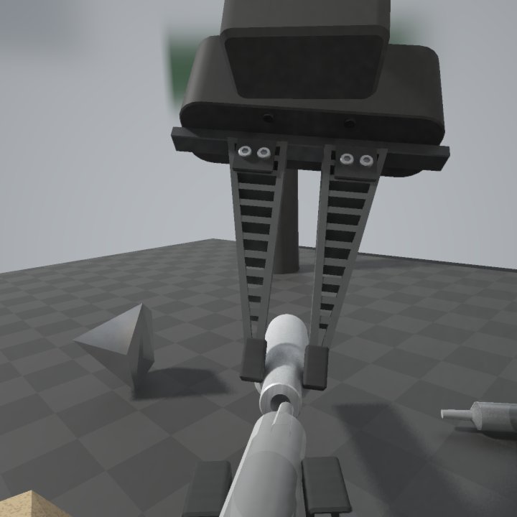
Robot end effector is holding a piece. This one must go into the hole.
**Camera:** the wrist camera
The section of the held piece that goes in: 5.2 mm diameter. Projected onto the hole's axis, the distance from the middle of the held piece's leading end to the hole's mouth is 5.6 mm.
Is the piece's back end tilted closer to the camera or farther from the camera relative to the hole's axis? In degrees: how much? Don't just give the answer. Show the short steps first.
If it were straight, the piece would be seen about 21° from end-on
It's seen about 25° from end-on
Its back end leans 25 - 21 = 4° farther from the camera, so its tip points closer to the camera
Answer: Farther, 4°
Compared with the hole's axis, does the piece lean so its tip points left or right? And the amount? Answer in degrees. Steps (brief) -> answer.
Tip at [286, 408]
30 mm back along its center line: [271, 468]
If it were straight, that would be at [283, 462]
The difference has a component of 11.3 px left
At about 4.66 px/mm, that's 11.3 / 4.66 = 2.4 mm
Its back end leans asin(2.4 / 30) = 5° that way, so its tip points right
Answer: Right, 5°
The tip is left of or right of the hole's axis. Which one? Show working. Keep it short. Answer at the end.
Tip at [286, 408], hole at [280, 404]
Gap along the axis ≈ 5.6 mm
Pushed straight in, it lands at [286, 401]
Its miss has a component of 5.9 px right
Scale that way ≈ 3.3 px/mm
Offset = 5.9 / 3.3 = 1.8 mm
Answer: Right
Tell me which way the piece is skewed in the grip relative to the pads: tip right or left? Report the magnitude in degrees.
Right, 9°
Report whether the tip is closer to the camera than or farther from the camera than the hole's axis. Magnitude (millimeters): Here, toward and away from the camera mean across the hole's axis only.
Closer, 1.0 mm
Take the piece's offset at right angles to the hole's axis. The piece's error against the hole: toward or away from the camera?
Toward
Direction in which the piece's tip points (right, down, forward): [0.17, -0.06, 0.98]
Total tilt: 6°
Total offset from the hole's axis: 2.0 mm
